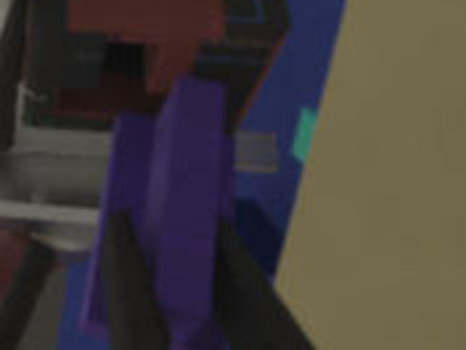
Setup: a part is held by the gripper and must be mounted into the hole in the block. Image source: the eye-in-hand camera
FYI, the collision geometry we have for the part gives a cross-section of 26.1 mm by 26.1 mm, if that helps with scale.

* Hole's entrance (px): (124, 83)
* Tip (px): (184, 112)
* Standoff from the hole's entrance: 3.9 mm
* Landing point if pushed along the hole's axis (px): (182, 98)
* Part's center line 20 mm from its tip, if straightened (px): (192, 192)
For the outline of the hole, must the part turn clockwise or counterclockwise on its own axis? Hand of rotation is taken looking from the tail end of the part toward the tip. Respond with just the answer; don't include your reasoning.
Counterclockwise
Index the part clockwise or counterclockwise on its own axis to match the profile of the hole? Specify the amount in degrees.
Counterclockwise, 4 degrees
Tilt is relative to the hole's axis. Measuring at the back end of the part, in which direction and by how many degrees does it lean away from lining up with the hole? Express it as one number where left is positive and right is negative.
+9°
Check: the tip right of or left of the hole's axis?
Right
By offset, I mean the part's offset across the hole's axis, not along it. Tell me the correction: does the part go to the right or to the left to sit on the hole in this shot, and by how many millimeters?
To the left, 12.2 millimeters
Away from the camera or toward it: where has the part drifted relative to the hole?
Away from it
